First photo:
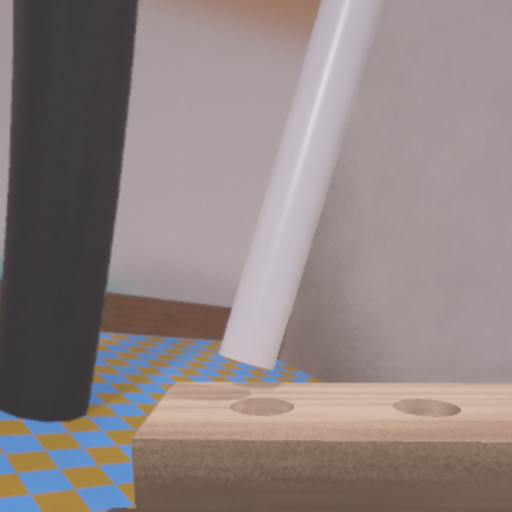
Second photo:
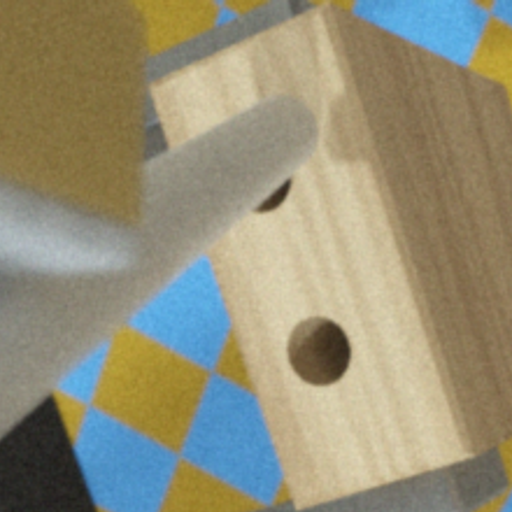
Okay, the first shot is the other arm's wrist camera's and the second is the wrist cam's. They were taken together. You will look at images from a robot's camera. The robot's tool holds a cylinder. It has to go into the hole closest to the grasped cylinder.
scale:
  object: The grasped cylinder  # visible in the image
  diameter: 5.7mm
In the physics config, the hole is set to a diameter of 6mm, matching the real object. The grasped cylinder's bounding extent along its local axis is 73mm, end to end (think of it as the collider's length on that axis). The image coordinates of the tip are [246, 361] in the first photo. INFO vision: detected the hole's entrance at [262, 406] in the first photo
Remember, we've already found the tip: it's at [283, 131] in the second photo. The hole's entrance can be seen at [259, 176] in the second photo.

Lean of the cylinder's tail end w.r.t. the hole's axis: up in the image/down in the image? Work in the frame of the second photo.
Down
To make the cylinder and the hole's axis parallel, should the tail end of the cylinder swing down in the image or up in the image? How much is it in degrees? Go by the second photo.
10 degrees up
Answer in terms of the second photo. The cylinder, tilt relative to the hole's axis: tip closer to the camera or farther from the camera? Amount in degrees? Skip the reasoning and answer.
16 degrees farther
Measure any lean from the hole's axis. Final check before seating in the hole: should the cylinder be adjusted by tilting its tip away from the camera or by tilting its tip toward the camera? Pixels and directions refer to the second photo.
It should be adjusted by tilting its tip 16° toward the camera.
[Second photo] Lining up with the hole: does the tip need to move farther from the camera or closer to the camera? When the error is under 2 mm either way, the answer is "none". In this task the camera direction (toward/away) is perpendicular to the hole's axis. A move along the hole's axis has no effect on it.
Farther
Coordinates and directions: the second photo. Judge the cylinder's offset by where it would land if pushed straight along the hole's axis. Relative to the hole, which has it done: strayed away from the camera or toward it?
toward
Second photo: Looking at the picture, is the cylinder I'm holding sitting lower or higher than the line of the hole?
higher
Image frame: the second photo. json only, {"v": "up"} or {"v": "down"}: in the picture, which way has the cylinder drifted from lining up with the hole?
{"v": "up"}
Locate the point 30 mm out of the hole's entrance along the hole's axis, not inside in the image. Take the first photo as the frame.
[261, 43]
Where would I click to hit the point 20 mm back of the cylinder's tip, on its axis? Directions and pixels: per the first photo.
[305, 162]
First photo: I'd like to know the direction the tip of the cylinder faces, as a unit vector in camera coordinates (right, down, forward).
[-0.28, 0.95, 0.11]
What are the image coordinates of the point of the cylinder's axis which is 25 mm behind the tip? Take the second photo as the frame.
[204, 187]
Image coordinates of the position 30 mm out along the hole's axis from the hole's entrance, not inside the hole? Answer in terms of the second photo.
[35, 145]
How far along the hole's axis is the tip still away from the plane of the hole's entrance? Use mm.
3.3 mm
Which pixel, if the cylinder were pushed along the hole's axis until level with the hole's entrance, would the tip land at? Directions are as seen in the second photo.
[301, 135]
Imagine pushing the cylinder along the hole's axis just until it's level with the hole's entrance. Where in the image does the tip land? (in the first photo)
[246, 393]
